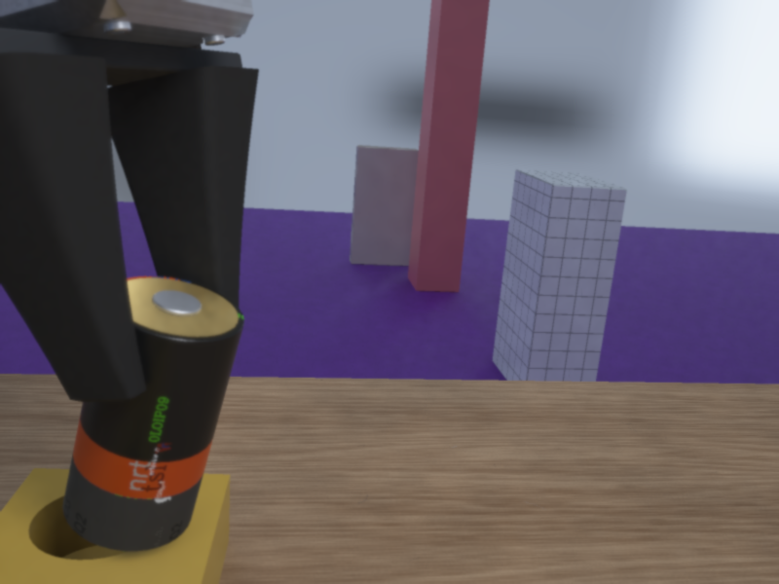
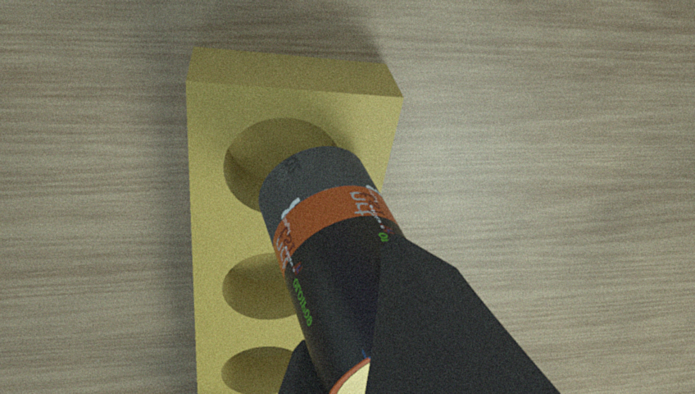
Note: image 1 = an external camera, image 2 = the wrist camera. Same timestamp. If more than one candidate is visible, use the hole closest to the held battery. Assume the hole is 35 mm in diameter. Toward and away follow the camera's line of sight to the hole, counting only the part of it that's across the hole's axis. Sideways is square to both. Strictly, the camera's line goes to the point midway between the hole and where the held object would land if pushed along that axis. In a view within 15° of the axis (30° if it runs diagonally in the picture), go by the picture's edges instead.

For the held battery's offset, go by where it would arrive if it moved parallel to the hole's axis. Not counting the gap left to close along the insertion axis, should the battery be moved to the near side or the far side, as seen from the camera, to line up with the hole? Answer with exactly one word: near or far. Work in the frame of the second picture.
near
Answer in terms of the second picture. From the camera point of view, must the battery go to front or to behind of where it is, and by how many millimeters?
To front, 4 mm
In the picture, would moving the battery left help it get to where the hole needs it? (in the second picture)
Yes
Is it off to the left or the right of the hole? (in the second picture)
right
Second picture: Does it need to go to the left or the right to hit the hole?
left
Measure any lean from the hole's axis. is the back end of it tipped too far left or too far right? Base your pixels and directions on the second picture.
right
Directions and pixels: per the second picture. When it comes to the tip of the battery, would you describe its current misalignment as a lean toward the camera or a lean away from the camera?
Toward
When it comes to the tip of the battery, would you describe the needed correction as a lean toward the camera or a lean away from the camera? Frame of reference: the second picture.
Away
